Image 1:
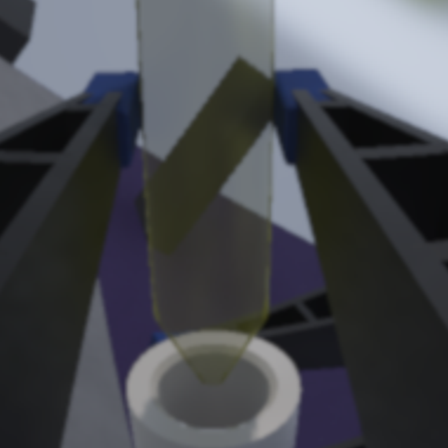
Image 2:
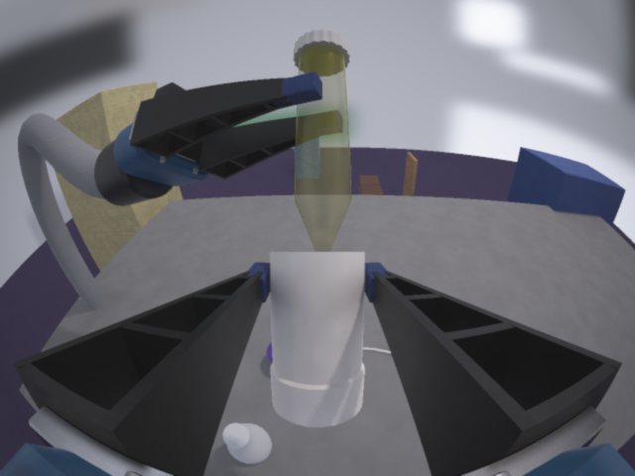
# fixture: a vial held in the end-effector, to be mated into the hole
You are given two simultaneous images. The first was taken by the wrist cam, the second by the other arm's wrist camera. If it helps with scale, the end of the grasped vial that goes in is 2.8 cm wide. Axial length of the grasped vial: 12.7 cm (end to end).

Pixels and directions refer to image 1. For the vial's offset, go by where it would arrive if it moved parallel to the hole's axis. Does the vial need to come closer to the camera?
Yes.
